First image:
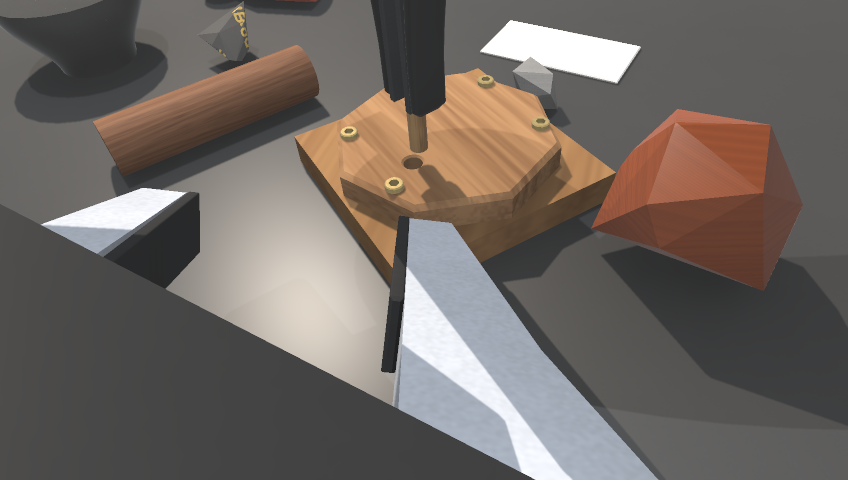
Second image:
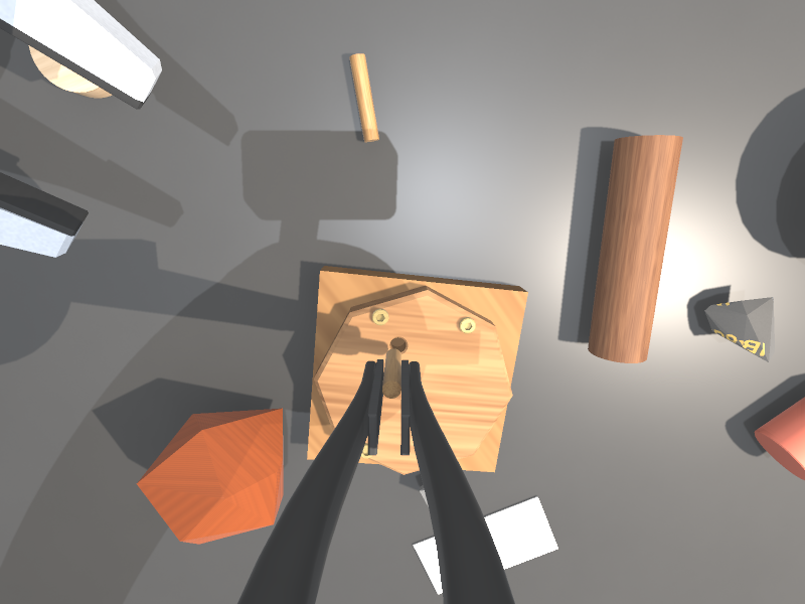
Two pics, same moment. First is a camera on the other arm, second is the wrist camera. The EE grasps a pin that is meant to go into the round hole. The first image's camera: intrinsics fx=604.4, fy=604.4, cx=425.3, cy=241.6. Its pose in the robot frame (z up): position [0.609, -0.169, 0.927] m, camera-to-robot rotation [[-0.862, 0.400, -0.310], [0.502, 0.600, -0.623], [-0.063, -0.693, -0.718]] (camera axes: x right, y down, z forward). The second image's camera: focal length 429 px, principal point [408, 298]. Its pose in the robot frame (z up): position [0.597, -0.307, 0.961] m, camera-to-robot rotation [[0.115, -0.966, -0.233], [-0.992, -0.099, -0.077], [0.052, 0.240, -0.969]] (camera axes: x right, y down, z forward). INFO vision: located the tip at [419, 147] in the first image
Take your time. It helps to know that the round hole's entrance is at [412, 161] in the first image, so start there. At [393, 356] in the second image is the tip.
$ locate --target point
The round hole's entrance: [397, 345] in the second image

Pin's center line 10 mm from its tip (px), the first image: [416, 123]
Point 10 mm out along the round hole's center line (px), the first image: [410, 138]
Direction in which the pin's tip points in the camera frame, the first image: [0.06, 0.66, 0.75]
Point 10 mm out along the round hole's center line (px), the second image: [398, 354]
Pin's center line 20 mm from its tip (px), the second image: [392, 376]
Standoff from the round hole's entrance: 6.4 mm
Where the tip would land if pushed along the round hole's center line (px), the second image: [393, 350]
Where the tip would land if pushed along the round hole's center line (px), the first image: [420, 162]
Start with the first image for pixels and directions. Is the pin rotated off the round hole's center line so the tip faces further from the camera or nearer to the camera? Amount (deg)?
3° further
